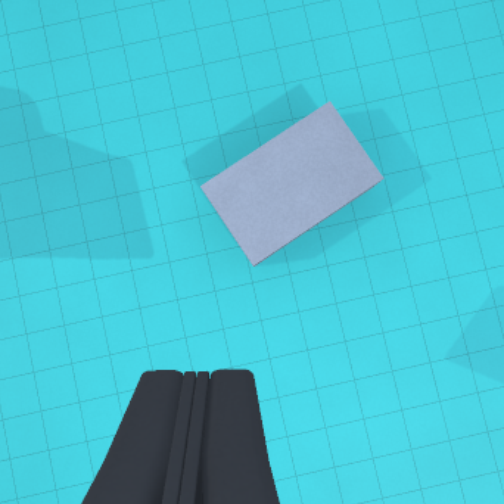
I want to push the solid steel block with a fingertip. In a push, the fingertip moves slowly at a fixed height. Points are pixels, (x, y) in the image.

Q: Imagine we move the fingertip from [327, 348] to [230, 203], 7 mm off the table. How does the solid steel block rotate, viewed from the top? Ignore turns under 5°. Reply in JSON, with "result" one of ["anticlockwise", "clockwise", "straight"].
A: {"result": "clockwise"}
